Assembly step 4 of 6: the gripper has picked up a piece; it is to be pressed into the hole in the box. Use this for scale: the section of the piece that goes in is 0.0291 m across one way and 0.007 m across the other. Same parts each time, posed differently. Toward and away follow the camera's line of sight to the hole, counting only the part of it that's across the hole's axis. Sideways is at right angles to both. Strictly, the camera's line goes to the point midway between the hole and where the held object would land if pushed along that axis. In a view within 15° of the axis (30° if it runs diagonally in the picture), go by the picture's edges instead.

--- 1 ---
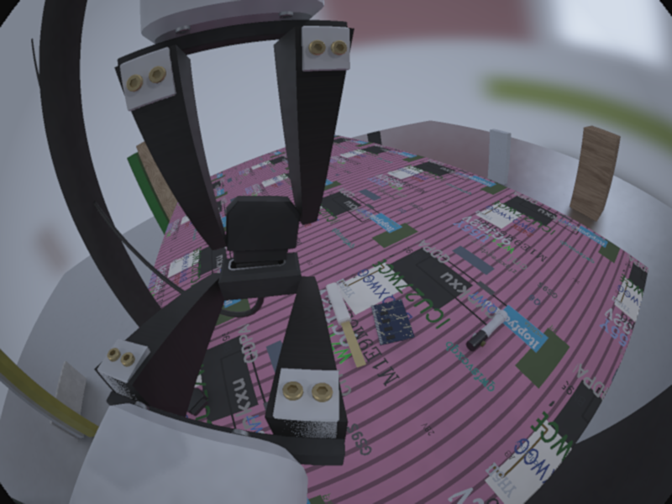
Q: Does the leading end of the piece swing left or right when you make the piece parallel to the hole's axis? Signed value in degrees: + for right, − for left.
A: 10
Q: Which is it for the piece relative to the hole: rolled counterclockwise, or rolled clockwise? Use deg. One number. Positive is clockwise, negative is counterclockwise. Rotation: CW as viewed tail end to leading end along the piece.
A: -9
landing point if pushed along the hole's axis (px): [260, 262]
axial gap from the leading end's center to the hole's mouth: 3 mm

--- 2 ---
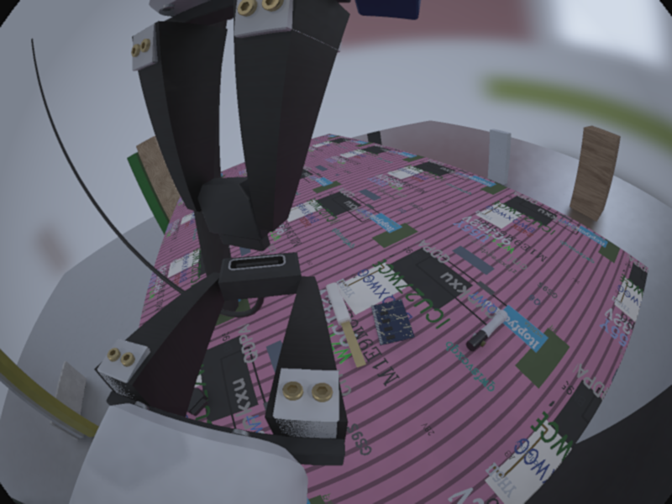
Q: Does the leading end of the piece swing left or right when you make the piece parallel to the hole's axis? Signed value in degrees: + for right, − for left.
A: -8
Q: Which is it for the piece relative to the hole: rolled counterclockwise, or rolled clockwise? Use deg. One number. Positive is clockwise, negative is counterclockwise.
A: 36
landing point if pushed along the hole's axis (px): [249, 267]
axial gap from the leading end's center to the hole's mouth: 15 mm

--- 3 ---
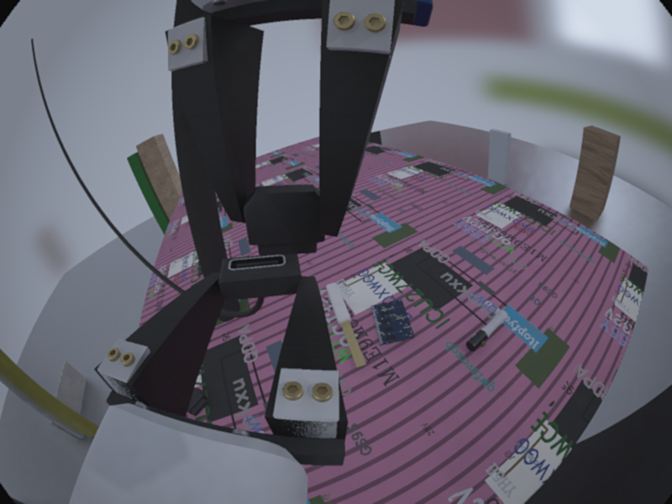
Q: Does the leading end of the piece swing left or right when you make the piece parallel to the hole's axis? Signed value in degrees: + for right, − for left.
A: 0
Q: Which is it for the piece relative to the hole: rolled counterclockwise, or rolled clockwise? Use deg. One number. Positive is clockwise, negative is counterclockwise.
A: 4
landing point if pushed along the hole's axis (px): [288, 266]
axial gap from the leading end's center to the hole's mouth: 10 mm

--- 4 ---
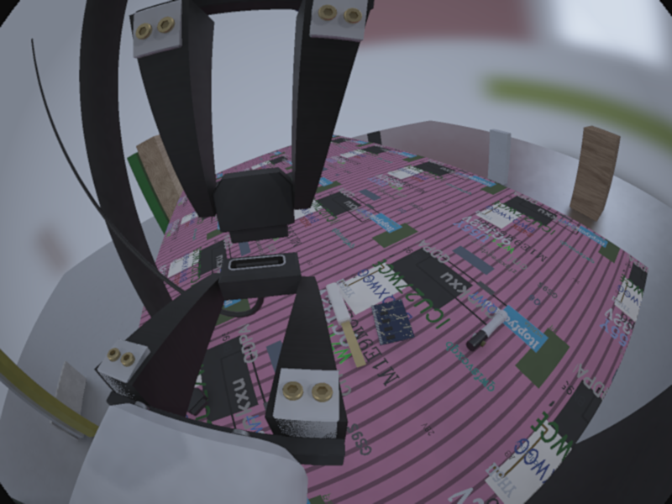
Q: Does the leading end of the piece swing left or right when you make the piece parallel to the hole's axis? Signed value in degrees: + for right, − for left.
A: -2
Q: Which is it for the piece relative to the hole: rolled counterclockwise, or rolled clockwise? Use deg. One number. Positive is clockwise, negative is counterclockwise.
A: 0
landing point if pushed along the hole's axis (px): [263, 263]
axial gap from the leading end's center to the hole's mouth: 17 mm

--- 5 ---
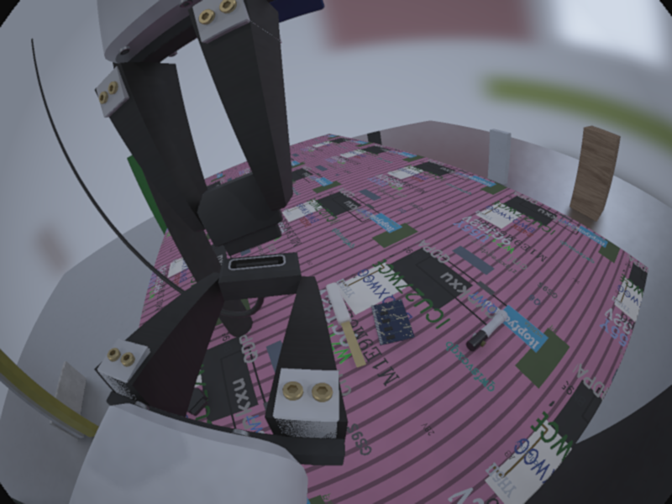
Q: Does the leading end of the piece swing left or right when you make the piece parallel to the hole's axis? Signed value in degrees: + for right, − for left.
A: -15
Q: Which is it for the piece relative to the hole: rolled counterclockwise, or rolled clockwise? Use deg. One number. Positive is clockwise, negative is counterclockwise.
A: -2
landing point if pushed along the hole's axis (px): [258, 266]
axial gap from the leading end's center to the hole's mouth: 14 mm

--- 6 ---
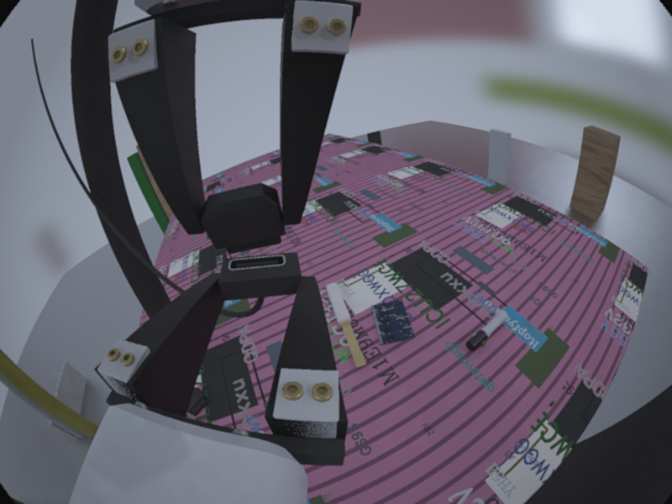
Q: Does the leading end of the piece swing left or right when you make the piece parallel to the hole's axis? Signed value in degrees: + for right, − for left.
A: -10
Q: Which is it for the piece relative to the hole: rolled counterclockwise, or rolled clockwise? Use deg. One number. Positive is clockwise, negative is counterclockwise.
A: 0
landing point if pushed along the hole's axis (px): [257, 262]
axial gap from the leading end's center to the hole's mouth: 12 mm

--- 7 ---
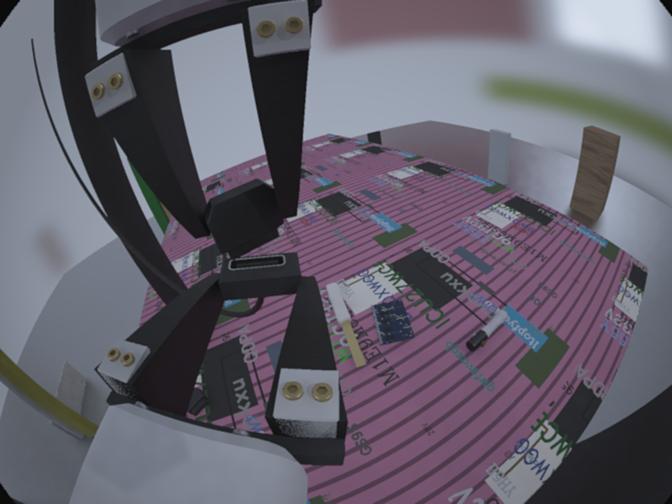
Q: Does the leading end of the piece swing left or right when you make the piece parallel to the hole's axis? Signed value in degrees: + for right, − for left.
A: -9
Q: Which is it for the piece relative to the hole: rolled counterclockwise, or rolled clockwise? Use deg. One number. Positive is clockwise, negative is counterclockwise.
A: -23
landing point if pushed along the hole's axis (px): [256, 258]
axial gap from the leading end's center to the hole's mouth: 9 mm

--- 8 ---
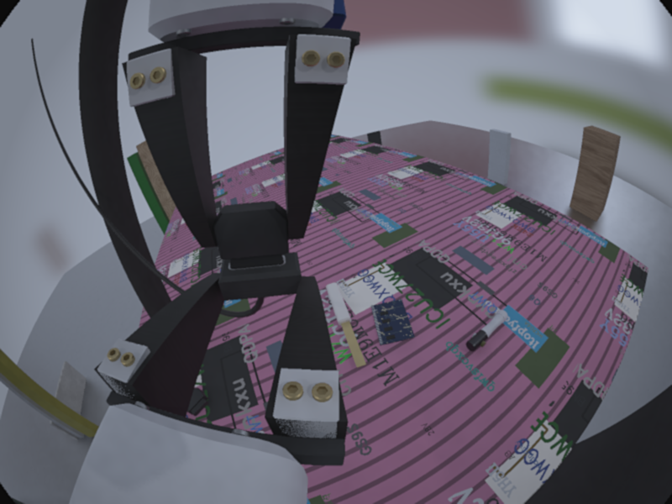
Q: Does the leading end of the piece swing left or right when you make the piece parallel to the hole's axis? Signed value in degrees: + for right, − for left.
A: 0
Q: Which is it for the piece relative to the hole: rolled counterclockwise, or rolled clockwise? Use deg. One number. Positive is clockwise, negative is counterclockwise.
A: 0
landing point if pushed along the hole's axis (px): [256, 262]
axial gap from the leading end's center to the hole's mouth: 0 mm
